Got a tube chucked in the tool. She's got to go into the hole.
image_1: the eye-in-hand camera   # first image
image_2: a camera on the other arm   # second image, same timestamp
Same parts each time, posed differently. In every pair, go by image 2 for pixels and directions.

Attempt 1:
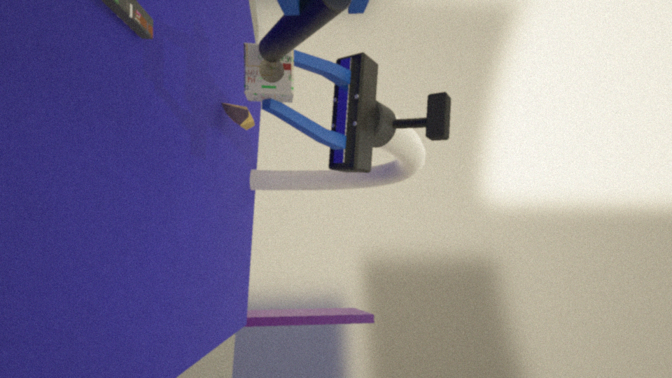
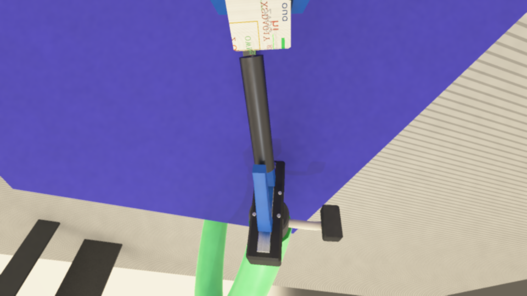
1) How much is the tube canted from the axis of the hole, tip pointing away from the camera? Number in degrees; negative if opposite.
20
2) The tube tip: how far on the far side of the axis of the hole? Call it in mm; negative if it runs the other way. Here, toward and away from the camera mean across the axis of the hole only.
1.8
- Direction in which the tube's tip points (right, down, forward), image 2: [-0.11, -0.89, -0.44]

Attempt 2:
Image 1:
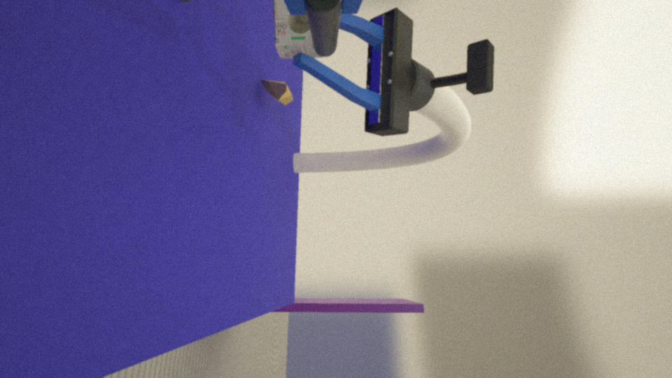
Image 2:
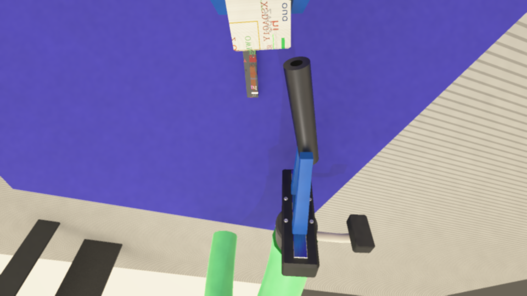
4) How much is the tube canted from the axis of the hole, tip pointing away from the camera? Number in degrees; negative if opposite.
0
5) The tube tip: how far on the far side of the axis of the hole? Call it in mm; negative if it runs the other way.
-21.9
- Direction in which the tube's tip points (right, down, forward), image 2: [-0.22, -0.69, -0.69]

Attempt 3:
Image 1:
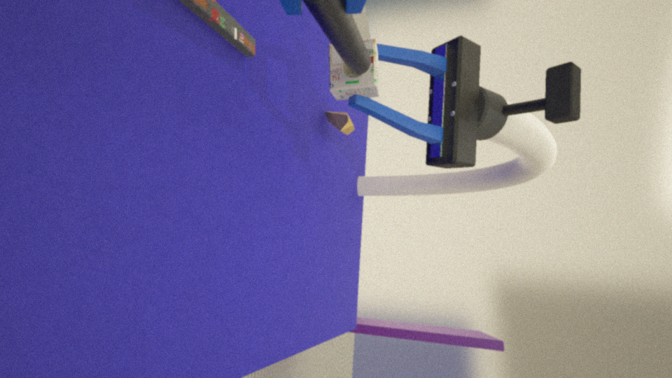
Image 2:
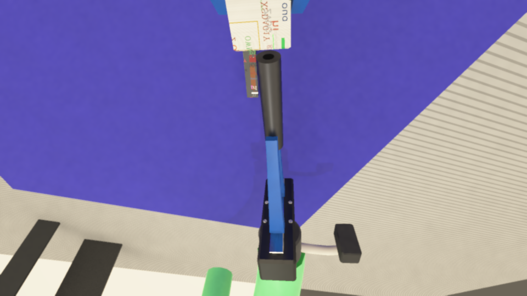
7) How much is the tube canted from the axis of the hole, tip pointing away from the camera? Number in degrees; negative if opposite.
-4
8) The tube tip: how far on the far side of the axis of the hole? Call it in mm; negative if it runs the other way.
-5.7
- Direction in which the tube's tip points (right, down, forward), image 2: [-0.09, -0.64, -0.76]

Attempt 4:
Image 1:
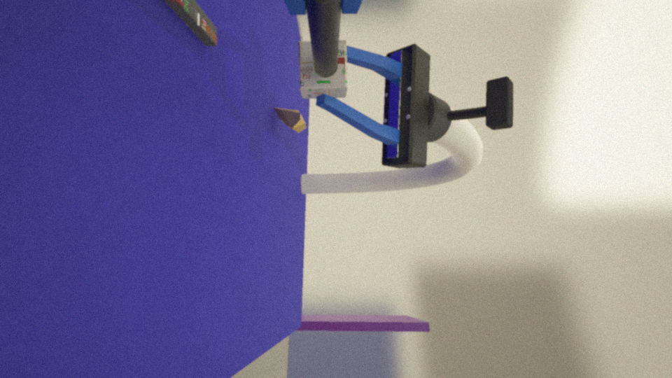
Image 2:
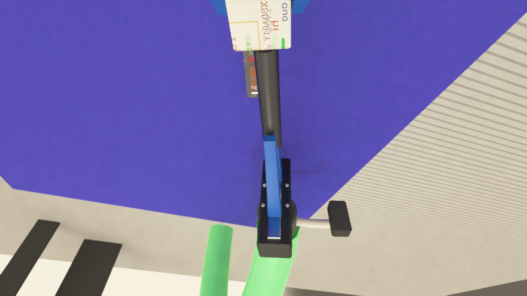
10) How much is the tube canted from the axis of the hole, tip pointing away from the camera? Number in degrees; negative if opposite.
0
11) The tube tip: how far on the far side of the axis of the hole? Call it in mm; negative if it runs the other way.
0.0
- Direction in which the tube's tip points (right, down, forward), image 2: [-0.09, -0.70, -0.71]
